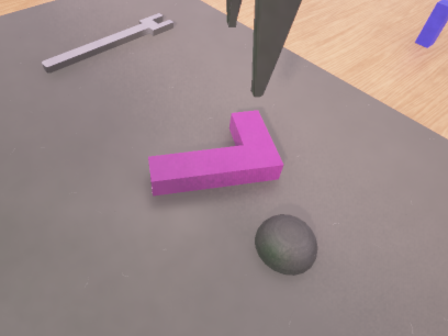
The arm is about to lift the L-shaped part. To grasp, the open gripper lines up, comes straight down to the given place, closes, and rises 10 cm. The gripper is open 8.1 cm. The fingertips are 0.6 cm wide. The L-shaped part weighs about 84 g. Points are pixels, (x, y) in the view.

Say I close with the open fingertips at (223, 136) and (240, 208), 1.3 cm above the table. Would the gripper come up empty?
No.
